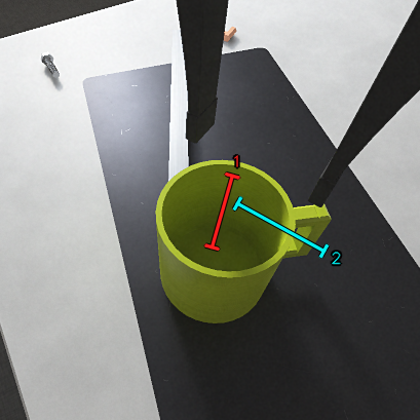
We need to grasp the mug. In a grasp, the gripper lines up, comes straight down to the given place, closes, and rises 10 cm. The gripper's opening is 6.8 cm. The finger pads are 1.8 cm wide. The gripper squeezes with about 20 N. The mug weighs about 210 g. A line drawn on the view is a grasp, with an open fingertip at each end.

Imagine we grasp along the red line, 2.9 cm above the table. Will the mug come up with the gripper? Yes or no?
Yes
